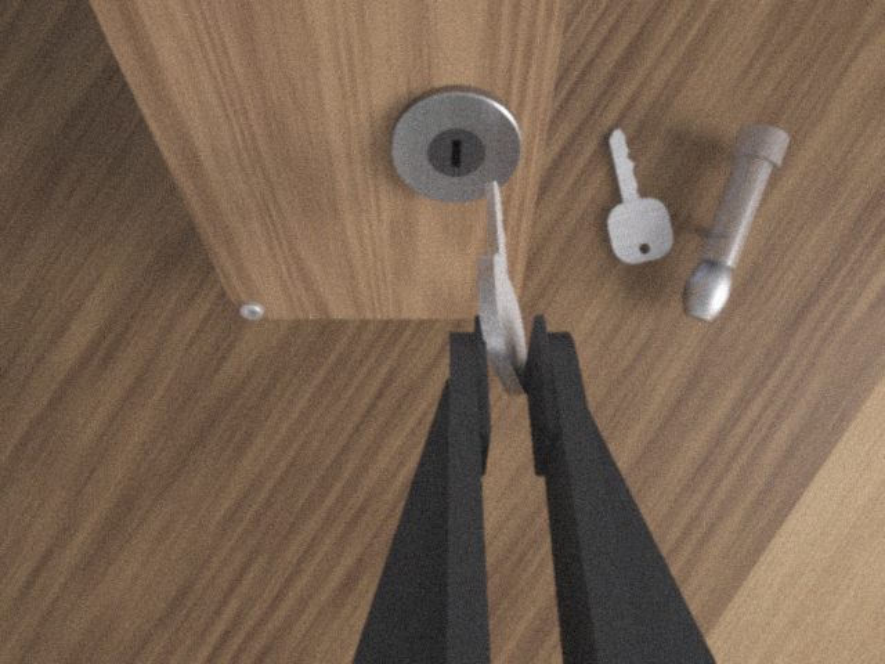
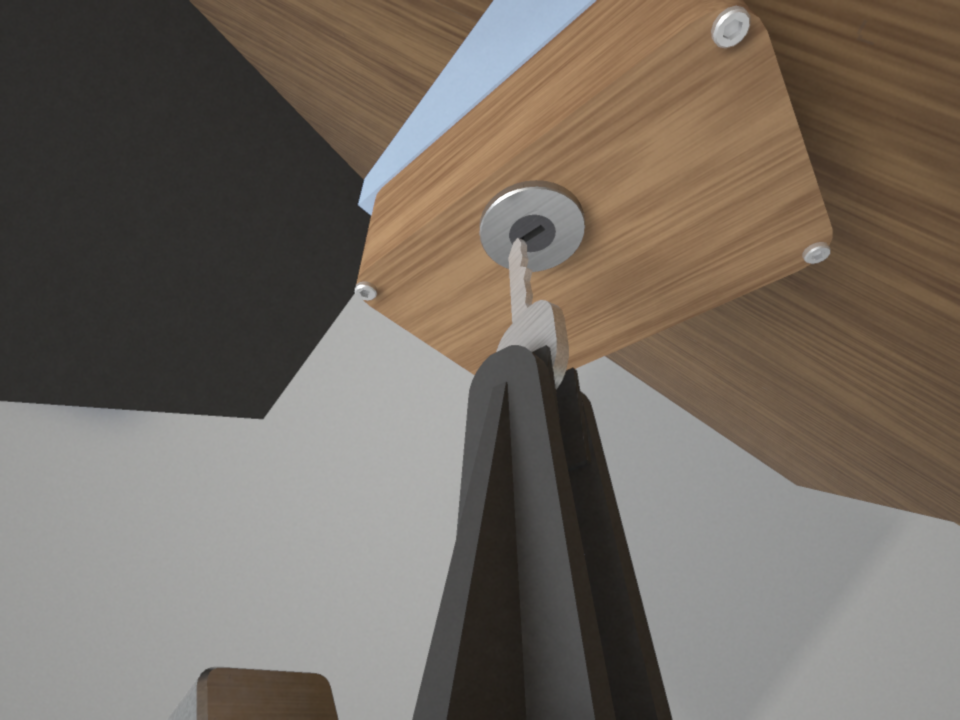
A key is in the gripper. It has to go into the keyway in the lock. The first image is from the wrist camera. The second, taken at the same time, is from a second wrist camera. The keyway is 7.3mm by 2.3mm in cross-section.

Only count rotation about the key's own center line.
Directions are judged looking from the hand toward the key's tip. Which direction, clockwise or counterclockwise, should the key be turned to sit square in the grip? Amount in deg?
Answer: Clockwise, 19°
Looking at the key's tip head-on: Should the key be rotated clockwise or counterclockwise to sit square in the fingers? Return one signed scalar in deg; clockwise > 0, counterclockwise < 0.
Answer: -19
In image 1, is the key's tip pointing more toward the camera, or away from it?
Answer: Away
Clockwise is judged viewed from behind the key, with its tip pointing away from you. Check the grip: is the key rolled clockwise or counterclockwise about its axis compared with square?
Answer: Counterclockwise
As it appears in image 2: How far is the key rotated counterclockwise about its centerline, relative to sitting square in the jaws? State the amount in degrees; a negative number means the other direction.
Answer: 19
